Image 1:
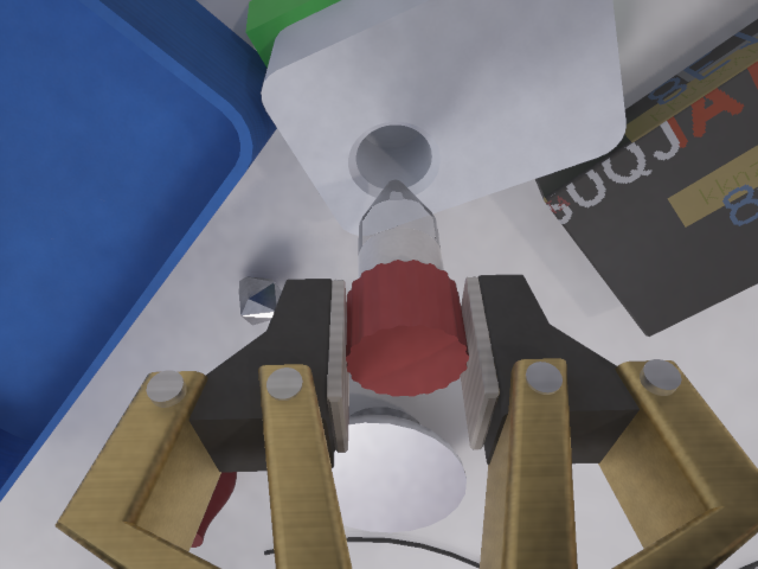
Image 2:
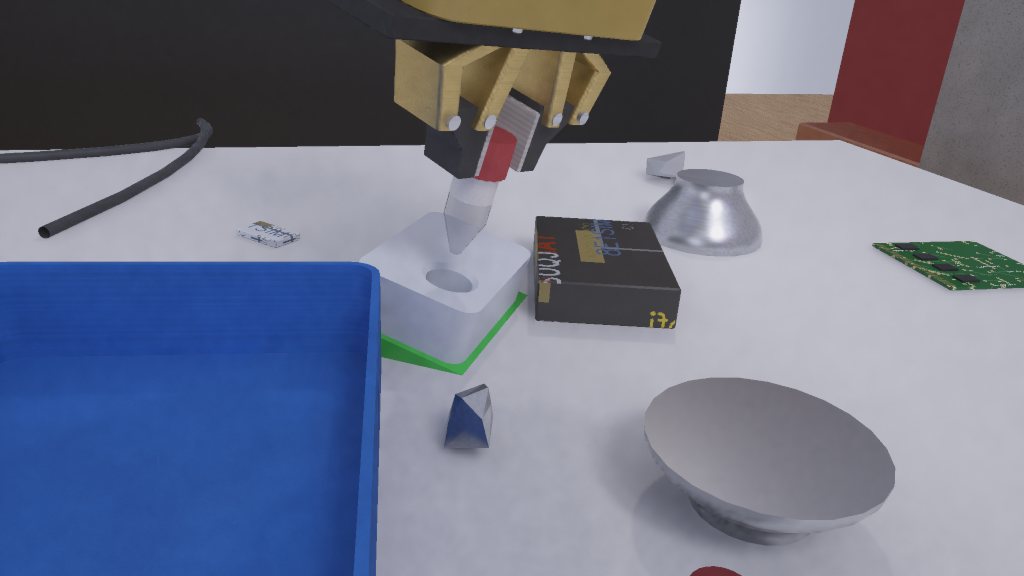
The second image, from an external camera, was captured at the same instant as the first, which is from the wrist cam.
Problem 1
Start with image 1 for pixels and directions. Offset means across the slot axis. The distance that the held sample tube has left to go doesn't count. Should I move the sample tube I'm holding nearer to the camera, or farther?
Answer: I should move it farther.

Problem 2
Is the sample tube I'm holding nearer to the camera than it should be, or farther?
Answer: It's nearer than it should be.
